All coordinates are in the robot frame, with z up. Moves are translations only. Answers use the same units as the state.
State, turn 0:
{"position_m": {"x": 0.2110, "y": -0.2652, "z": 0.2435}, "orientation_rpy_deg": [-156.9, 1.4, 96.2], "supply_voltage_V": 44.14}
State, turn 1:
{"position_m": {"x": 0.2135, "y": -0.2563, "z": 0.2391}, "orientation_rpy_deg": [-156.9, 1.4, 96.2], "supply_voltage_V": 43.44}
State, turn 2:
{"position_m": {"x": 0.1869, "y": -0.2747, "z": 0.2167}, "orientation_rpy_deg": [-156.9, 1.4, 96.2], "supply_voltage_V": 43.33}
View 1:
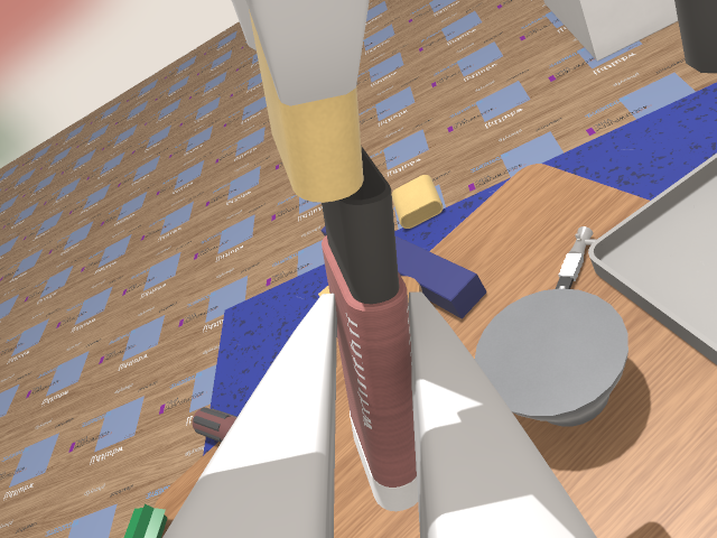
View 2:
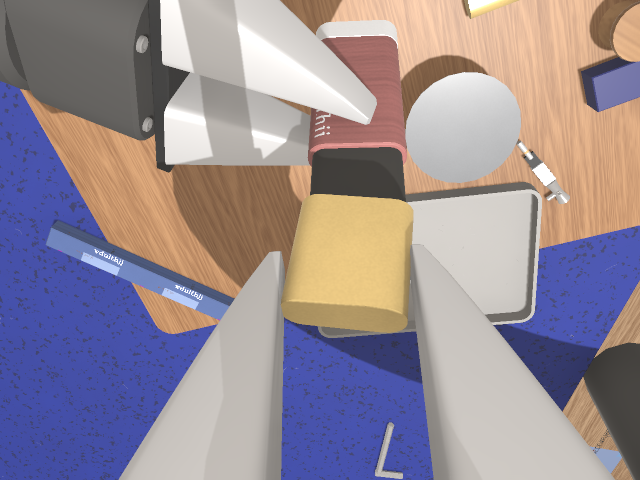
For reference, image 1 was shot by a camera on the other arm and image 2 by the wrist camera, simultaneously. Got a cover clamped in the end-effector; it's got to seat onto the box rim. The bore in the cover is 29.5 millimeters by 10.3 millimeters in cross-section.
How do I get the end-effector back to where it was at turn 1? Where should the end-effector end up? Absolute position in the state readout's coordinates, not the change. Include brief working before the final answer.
Now at {"x": 0.1869, "y": -0.2747, "z": 0.2167}
Move by {"x": 0.0266, "y": 0.0184, "z": 0.0224}
x: 0.1869 + 0.0266 = 0.2135
y: -0.2747 + 0.0184 = -0.2563
z: 0.2167 + 0.0224 = 0.2391
Final answer: {"x": 0.2135, "y": -0.2563, "z": 0.2391}
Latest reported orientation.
[-156.9, 1.4, 96.2]
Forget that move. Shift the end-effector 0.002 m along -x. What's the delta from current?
{"x": -0.0020, "y": 0.0000, "z": 0.0000}
